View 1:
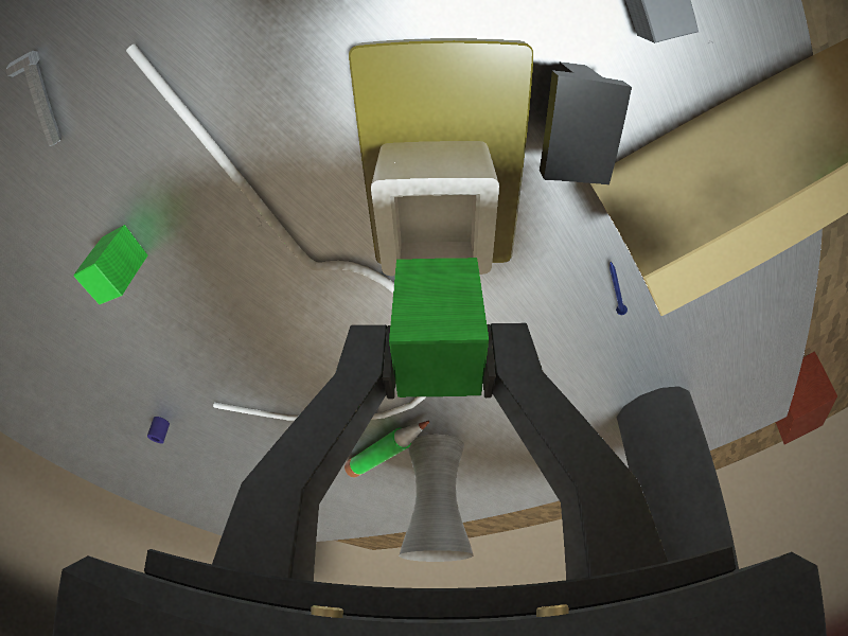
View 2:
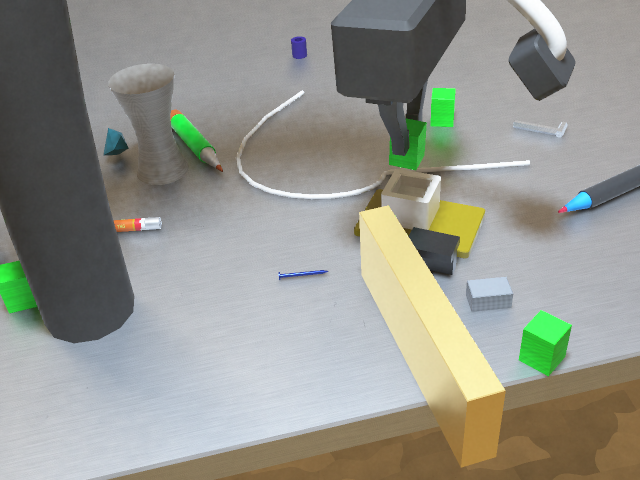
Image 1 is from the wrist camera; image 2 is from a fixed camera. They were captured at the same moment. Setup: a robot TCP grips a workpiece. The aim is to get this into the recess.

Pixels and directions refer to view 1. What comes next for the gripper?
Swing the workpiece's tail end 2° further from the camera, pivoting on its leading end. Move the workpiece 4.3 mm nearer to the camera. Then slide it straight in.
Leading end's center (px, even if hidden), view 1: [437, 287]
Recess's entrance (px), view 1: [436, 230]
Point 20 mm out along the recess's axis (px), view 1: [436, 268]
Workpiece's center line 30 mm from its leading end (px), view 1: [439, 366]
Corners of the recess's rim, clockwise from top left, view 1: [393, 198], [476, 196], [473, 259], [399, 261]
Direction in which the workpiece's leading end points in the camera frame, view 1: [0.00, -0.74, 0.68]
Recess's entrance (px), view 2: [411, 185]
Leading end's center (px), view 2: [406, 160]
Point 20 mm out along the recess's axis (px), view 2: [411, 165]
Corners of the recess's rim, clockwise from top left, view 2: [401, 174], [431, 179], [422, 197], [391, 191]
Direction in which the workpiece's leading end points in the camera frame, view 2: [0.03, 0.76, 0.65]
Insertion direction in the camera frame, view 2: [0.06, 0.77, 0.63]
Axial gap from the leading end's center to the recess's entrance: 23.6 mm
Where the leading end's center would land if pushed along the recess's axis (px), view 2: [406, 184]
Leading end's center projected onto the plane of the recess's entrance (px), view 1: [436, 240]
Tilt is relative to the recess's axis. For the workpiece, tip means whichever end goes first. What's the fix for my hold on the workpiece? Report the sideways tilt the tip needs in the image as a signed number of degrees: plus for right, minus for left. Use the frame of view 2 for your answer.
2°
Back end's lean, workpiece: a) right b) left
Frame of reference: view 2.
a
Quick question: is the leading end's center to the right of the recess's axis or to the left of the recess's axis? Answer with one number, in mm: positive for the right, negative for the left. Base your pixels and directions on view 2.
-4.1
